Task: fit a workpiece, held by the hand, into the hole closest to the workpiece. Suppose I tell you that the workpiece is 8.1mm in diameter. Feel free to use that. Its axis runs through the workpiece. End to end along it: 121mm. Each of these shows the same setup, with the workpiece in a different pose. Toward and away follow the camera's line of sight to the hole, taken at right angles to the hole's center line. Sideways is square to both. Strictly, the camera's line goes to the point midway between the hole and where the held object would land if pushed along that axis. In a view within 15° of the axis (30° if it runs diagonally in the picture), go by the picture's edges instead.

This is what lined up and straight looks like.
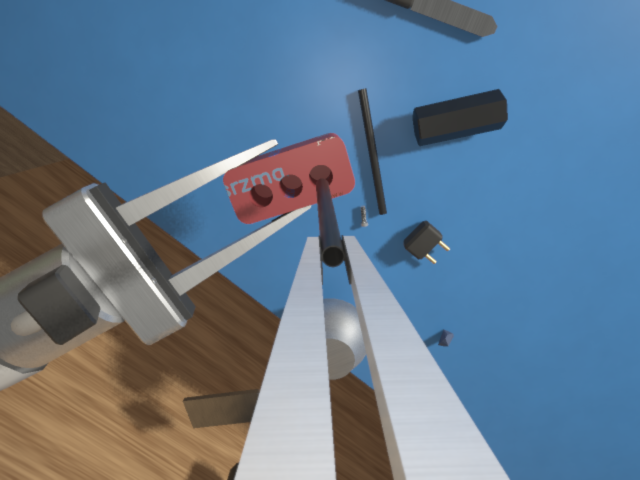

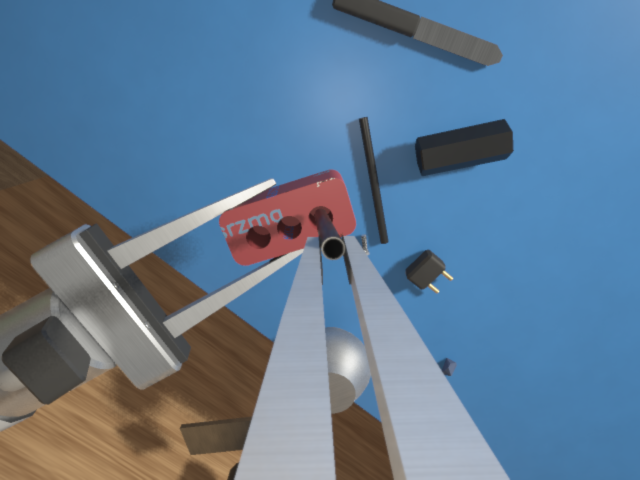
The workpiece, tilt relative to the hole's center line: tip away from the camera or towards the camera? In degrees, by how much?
Away, 10.3°

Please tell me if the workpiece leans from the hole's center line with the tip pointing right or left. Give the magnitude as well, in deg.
Left, 1.5°

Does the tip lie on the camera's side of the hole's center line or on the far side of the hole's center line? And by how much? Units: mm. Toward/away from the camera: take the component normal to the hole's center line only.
Camera's side, 4.9 mm
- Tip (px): (320, 214)
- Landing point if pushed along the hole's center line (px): (320, 211)
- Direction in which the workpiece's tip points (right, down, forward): [-0.04, -0.16, 0.99]

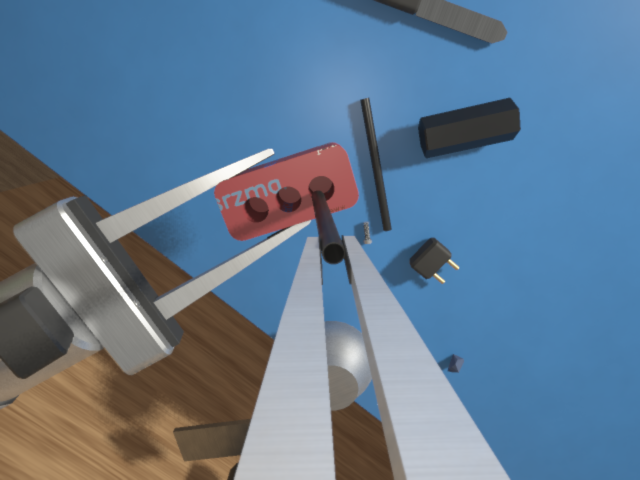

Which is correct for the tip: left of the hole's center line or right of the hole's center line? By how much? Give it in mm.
Left, 2.2 mm

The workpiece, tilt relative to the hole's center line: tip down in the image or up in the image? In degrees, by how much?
Down, 1.5°

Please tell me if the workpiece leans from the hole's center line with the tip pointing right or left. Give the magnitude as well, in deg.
Left, 1.4°

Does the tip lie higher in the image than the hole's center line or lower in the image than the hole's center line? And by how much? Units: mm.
Lower, 4.7 mm
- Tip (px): (317, 196)
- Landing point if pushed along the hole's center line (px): (317, 196)
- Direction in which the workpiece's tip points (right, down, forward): [-0.05, -0.27, 0.96]

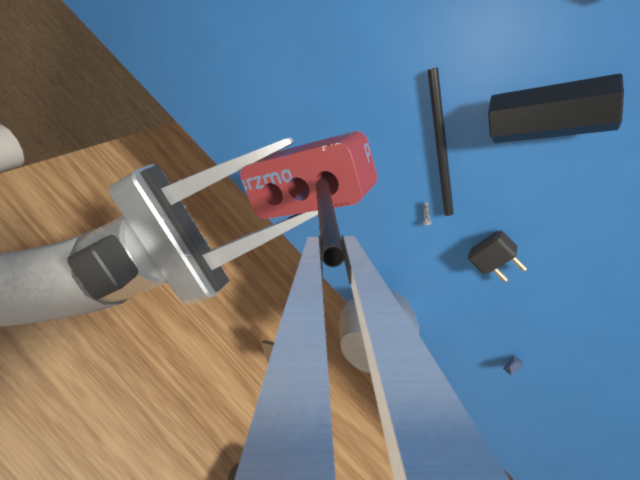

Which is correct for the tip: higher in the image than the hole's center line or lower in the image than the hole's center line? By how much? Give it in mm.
Higher, 1.2 mm

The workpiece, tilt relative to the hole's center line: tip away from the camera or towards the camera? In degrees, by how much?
Away, 25.5°

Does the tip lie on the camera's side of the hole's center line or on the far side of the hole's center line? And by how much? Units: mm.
Camera's side, 1.3 mm
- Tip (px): (322, 184)
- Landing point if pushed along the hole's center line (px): (327, 180)
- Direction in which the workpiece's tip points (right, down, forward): [-0.03, -0.34, 0.94]

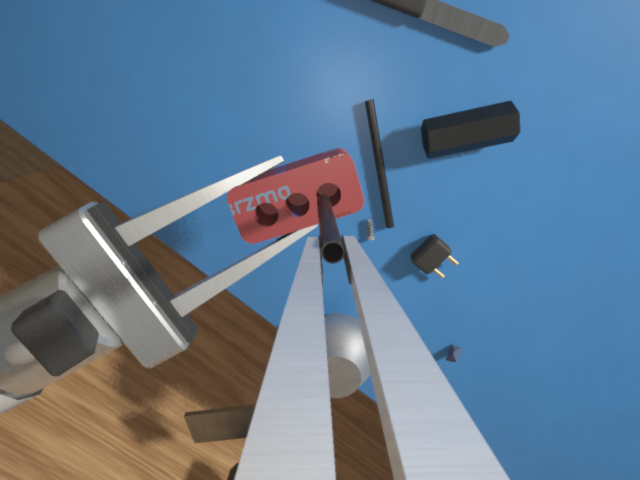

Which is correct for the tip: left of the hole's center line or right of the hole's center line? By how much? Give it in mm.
Left, 4.1 mm

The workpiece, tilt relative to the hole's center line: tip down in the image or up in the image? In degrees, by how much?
Down, 5.4°

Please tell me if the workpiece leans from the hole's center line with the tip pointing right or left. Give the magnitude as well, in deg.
Right, 0.3°

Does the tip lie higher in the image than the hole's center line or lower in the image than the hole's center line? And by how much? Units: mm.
Lower, 0.5 mm
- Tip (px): (323, 200)
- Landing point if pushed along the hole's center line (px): (322, 196)
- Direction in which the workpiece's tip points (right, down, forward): [-0.02, -0.24, 0.97]

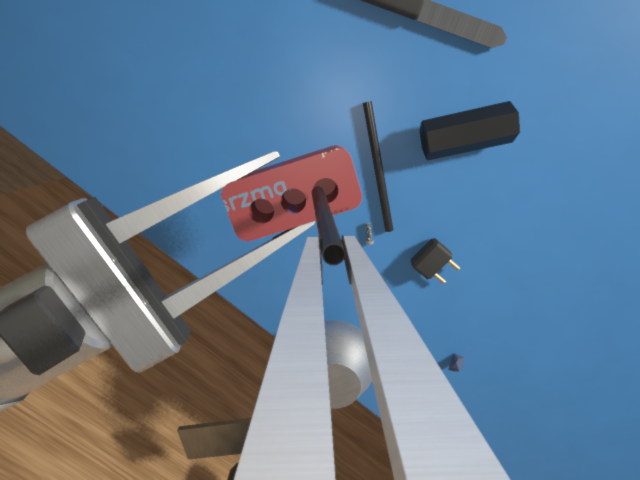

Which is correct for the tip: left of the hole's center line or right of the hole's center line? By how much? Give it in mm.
Left, 5.2 mm

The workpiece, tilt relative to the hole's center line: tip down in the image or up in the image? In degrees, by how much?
Up, 0.1°

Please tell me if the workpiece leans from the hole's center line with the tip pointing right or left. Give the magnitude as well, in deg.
Left, 1.4°

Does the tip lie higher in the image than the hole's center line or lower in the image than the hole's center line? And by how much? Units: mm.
Higher, 0.1 mm
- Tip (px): (317, 192)
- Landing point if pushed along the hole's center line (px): (317, 190)
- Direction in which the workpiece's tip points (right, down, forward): [-0.05, -0.29, 0.96]

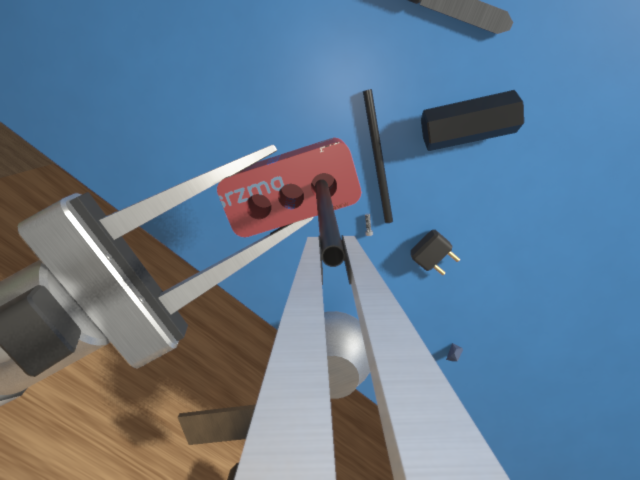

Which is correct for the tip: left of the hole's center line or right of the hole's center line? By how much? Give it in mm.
Left, 1.6 mm

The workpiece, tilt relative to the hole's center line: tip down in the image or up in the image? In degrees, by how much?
Down, 0.3°

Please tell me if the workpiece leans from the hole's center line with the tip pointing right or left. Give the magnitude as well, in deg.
Left, 0.2°

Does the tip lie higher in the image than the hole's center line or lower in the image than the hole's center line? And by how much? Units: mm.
Higher, 0.6 mm
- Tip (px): (321, 185)
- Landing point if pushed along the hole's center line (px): (321, 185)
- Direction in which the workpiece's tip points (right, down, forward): [-0.03, -0.33, 0.94]

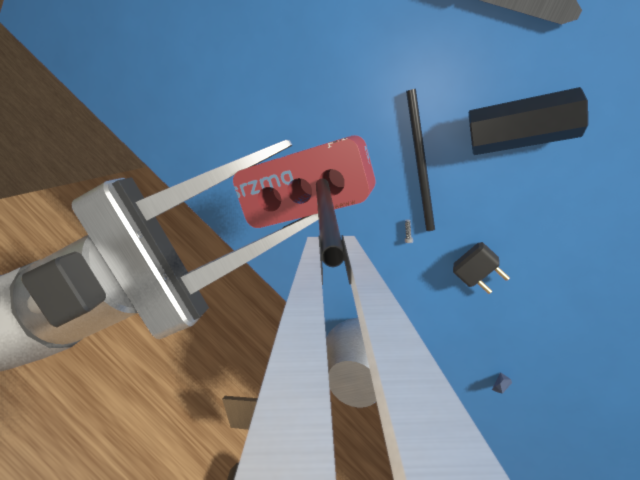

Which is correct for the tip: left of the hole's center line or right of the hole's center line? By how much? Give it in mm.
Left, 5.8 mm

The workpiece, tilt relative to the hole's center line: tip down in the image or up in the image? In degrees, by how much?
Up, 1.6°

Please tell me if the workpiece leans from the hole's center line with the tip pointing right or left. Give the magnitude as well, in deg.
Left, 15.7°

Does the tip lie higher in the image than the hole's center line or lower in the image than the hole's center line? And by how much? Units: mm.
Lower, 1.5 mm
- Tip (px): (322, 184)
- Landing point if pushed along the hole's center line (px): (322, 184)
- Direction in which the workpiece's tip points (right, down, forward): [-0.03, -0.34, 0.94]
